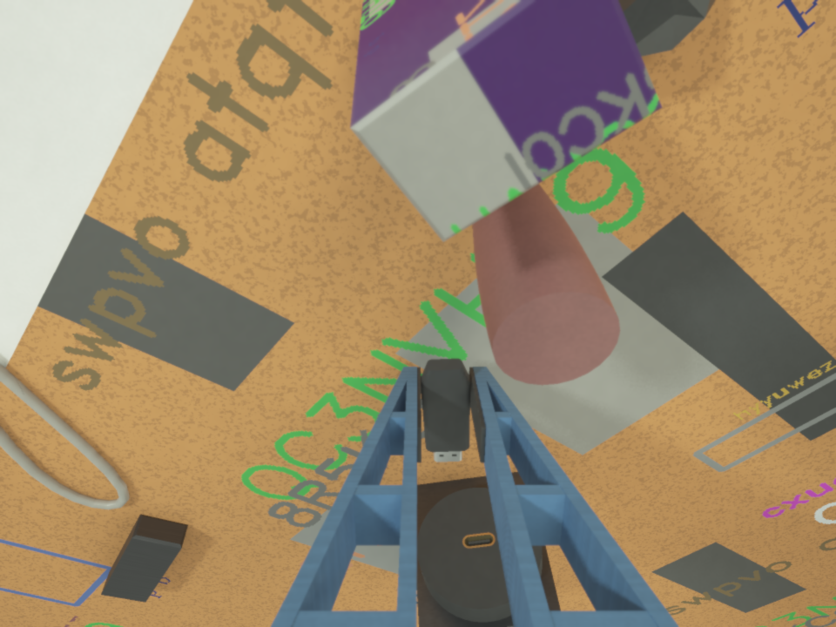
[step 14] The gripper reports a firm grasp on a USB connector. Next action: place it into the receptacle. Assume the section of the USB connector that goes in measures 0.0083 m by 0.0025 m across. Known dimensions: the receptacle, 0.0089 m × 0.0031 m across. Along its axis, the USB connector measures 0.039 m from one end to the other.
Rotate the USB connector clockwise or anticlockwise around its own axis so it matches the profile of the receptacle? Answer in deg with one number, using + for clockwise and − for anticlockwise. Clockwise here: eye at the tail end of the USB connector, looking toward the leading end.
-3
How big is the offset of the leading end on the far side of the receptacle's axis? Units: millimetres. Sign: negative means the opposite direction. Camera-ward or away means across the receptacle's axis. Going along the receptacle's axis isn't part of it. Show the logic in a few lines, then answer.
Leading end at (448, 458), receptacle at (478, 540)
Gap along the axis ≈ 28.9 mm
Pushed straight in, it lands at (457, 510)
Its miss has a component of 33.0 px further from the camera
Scale that way ≈ 3.0 px/mm
Offset = 33.0 / 3.0 = 11.0 mm
=> 11.0
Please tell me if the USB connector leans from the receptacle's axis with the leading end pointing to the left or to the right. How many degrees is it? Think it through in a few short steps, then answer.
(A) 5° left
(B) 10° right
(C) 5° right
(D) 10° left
Leading end at (448, 458)
30 mm back along its center line: (445, 389)
If it were straight, that would be at (434, 390)
The difference has a component of 10.5 px to the right
At about 3.94 px/mm, that's 10.5 / 3.94 = 2.7 mm
Its tail end leans asin(2.7 / 30) = 5° that way, so its leading end points to the left
=> A
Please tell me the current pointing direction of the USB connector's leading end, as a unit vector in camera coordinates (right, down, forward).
[0.06, 0.75, 0.66]
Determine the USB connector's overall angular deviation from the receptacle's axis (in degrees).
5°
